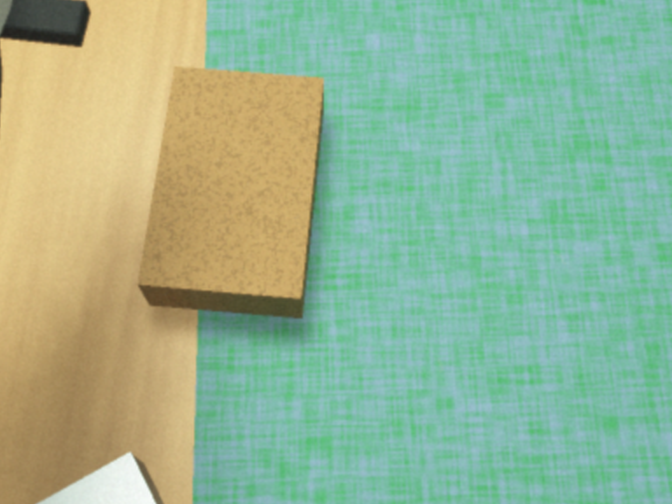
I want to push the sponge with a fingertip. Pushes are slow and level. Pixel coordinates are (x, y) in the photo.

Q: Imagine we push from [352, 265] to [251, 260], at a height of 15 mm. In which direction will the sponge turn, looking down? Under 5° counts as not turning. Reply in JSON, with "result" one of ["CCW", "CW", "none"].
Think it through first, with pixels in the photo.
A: In the photo, it goes mostly left.
The center of mass is at [237, 190].
The push's line passes below the center of mass.
Pushing left, below the center of mass, turns it clockwise.
Answer: {"result": "CW"}
